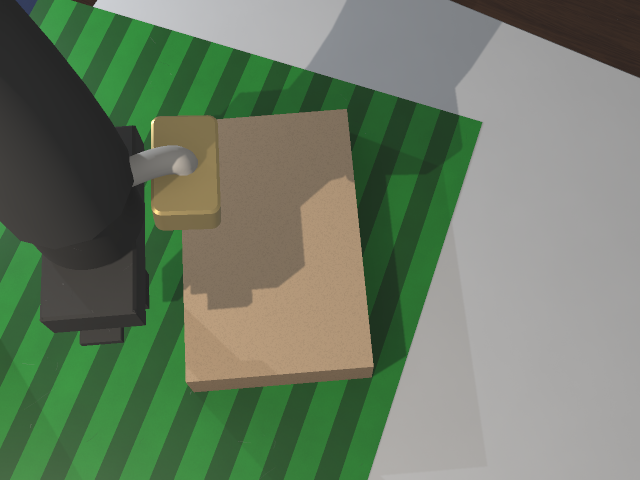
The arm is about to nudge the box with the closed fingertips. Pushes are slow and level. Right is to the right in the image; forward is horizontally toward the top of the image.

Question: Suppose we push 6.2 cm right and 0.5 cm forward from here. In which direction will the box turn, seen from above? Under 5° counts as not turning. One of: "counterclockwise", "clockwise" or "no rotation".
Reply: counterclockwise
